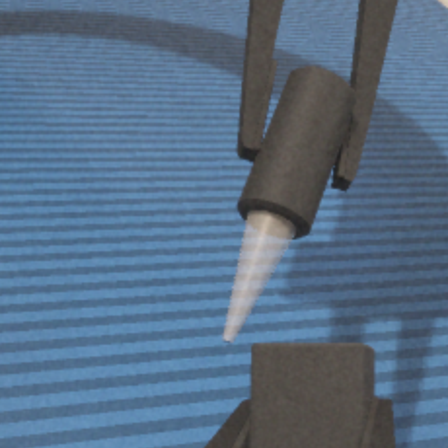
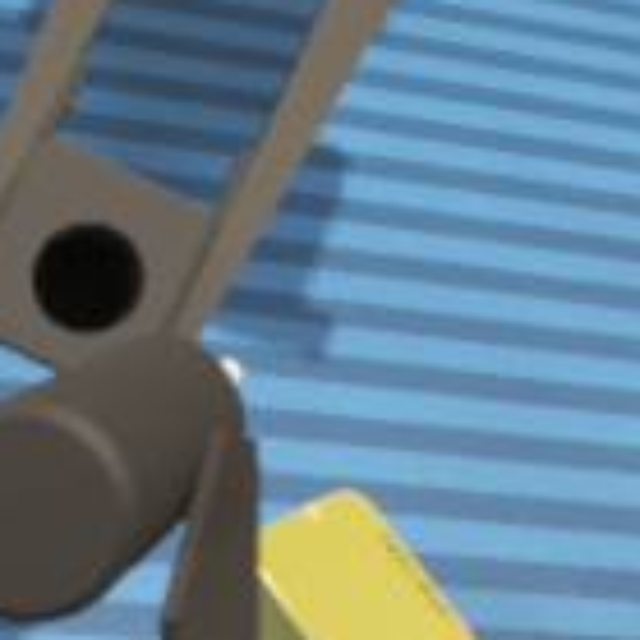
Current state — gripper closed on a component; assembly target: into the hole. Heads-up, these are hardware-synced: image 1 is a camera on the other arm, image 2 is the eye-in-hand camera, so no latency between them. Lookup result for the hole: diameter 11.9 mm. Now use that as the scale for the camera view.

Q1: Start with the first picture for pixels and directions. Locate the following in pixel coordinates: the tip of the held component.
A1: (227, 341)
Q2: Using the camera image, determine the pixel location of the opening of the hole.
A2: (315, 345)
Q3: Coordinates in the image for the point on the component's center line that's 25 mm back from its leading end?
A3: (268, 233)
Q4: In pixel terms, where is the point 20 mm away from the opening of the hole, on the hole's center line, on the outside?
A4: (317, 245)
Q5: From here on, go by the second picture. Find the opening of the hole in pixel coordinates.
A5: (88, 278)
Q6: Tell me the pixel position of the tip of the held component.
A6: (231, 372)
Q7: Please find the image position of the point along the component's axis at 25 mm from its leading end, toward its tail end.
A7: (169, 415)
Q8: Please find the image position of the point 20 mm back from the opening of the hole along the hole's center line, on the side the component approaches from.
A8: (95, 271)
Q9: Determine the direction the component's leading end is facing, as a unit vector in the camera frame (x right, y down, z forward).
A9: [0.13, -0.04, 0.99]
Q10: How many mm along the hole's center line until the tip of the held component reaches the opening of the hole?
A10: 0.8 mm
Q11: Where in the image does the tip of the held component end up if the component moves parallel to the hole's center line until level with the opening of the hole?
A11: (230, 371)
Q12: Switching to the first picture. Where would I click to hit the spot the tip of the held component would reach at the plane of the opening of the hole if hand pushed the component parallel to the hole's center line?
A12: (227, 345)
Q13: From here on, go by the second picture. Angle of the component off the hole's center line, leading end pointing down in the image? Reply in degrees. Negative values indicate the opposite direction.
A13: -8
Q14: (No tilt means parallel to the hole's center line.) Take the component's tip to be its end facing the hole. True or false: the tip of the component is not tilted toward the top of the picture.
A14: False
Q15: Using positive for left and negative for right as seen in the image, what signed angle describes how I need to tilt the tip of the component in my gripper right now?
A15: 19°
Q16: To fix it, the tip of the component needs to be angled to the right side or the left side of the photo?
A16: It needs to be angled to the left side.
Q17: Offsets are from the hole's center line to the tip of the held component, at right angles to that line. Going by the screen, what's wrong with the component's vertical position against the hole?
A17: It's low
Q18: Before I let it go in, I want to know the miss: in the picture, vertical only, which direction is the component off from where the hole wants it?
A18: Down
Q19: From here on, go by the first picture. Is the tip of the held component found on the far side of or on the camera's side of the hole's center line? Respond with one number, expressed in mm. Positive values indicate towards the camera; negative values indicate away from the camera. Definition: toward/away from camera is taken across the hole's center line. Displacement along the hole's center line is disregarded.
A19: -6.4
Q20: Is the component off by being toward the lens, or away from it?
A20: Away from the lens, 6.4 mm.
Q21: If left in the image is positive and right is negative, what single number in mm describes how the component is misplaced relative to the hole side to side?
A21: +17.0 mm
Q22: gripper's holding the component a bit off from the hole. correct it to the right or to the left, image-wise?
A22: to the right
